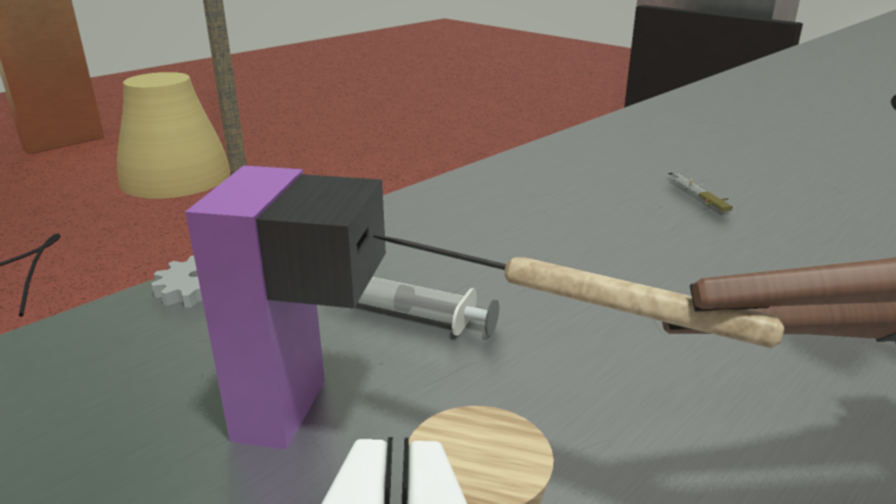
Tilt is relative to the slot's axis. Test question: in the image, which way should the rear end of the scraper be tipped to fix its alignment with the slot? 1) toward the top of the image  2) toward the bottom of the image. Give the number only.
1
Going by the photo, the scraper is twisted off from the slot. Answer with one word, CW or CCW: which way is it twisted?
CW
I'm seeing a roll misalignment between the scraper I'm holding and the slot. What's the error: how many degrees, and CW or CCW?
25° CW
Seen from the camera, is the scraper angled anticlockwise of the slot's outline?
No
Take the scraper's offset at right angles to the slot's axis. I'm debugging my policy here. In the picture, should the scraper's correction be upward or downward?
Downward
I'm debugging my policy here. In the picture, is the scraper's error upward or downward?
Upward
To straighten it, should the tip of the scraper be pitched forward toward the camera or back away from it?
The tip should be pitched forward toward the camera.
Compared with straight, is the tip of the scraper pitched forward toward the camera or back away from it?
The tip is pitched back away from the camera.
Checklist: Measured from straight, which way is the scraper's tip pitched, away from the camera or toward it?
The tip is pitched 15° away from the camera.
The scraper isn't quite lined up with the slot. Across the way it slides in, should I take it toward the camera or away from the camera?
toward
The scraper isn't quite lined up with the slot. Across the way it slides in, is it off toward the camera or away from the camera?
away
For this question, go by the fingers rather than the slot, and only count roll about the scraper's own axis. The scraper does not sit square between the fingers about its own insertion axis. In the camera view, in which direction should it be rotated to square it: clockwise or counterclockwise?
Clockwise
